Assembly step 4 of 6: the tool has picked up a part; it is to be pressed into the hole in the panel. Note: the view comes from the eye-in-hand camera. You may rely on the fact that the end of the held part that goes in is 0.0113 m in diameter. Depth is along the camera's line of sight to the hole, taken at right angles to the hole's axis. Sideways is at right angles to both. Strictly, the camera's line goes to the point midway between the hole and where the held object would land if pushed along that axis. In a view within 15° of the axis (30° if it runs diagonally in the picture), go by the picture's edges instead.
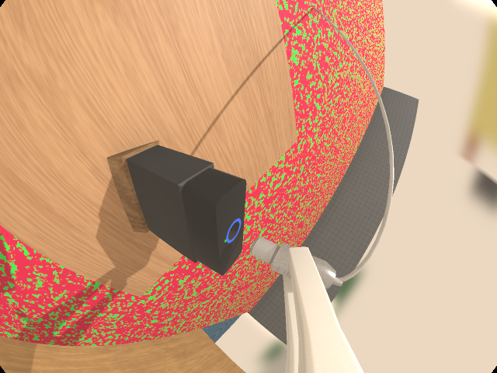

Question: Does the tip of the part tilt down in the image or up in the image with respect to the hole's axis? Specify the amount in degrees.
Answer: 1° up
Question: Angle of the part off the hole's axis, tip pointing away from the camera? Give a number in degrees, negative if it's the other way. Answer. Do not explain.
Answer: -2
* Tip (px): (253, 244)
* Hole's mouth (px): (233, 230)
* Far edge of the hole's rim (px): (237, 232)
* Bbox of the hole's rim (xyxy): [228, 221, 239, 240]
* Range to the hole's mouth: 10.7 cm
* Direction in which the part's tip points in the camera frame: [-0.87, -0.35, 0.36]
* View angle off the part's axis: 78°
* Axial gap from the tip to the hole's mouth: 13 mm
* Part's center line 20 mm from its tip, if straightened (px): (287, 259)
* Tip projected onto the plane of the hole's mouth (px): (232, 234)
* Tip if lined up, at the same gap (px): (254, 240)
